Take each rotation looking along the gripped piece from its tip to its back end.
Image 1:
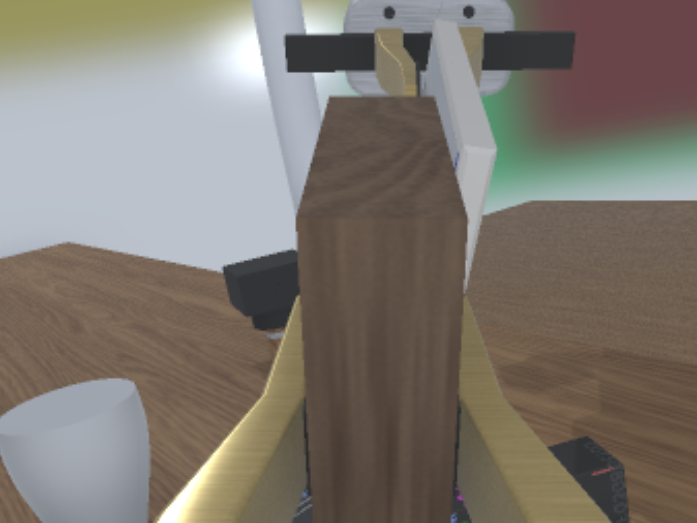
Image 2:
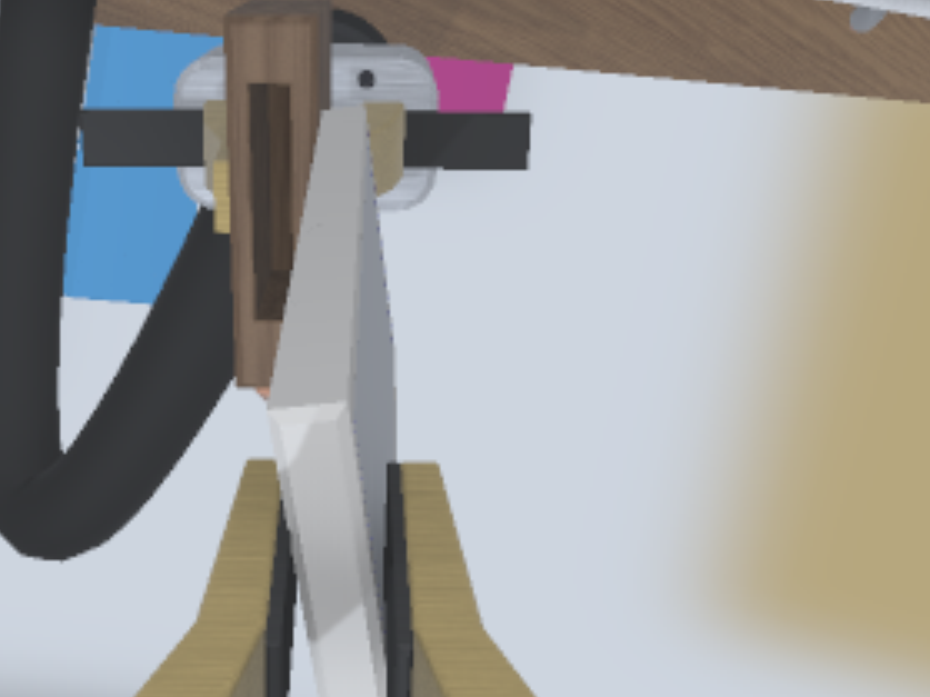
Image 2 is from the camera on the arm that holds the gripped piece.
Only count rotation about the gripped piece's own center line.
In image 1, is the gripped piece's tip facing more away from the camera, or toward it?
Toward
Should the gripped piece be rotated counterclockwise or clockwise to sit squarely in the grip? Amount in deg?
Counterclockwise, 8°
